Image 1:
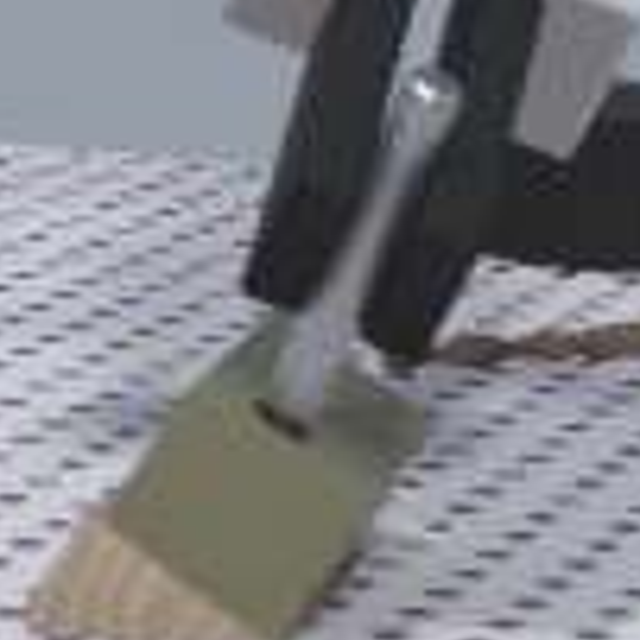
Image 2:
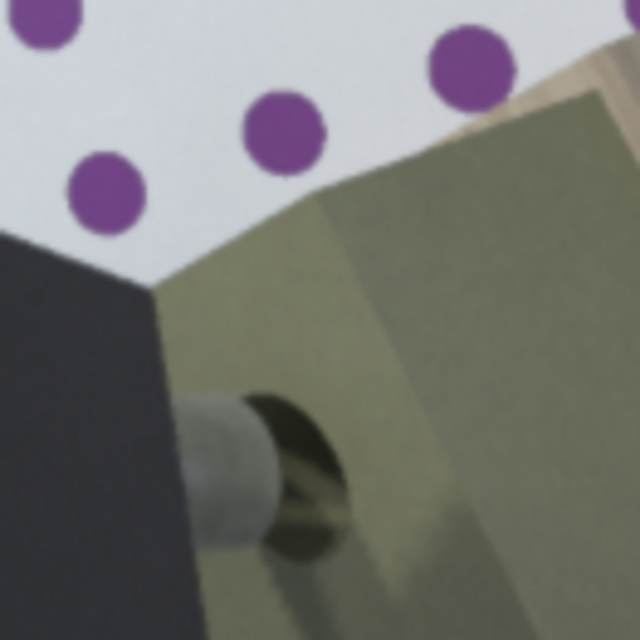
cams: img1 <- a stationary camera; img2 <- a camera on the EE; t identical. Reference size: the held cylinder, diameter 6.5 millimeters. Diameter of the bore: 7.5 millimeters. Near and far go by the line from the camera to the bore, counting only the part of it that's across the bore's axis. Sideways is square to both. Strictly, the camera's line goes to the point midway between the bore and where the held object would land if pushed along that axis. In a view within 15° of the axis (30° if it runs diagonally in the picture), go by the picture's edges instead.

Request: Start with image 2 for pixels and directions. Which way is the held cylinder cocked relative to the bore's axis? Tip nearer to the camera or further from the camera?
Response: further
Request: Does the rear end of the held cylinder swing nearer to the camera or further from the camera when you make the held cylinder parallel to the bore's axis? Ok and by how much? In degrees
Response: further, 8°
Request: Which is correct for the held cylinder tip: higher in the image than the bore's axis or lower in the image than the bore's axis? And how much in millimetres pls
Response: higher, 1.1 mm
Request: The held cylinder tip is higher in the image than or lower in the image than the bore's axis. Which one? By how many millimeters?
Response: higher, 1.1 mm
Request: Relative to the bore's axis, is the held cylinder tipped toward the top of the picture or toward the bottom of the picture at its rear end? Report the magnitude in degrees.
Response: up, 13°
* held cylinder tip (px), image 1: [291, 406]
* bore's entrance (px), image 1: [280, 421]
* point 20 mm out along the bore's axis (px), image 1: [379, 275]
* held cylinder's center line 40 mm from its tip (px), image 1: [426, 104]
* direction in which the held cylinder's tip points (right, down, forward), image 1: [-0.35, 0.87, 0.34]
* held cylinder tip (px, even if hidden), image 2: [231, 472]
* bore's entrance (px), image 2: [284, 478]
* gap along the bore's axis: 2.4 mm
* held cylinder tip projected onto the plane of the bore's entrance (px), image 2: [271, 455]
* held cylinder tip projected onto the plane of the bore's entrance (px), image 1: [279, 423]
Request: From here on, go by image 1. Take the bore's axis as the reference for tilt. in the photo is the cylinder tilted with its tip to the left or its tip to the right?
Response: right
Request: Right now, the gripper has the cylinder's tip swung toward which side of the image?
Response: Right
